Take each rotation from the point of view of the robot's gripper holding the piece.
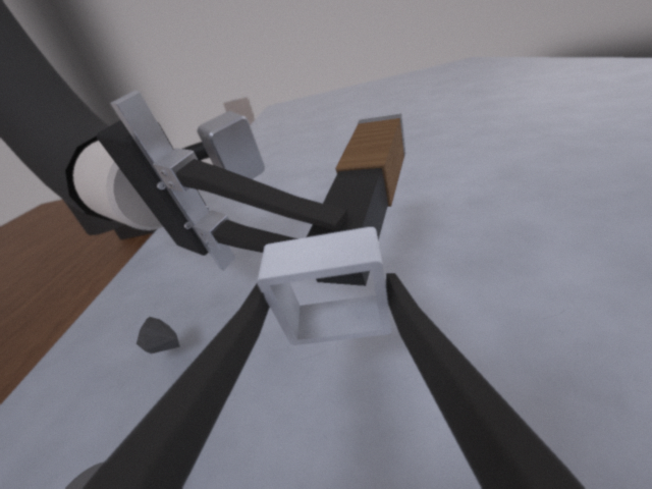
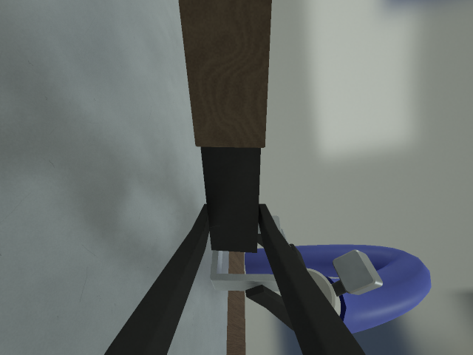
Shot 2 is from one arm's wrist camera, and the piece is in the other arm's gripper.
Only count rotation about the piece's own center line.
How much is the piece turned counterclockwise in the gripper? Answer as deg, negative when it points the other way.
12

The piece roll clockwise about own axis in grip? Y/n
No
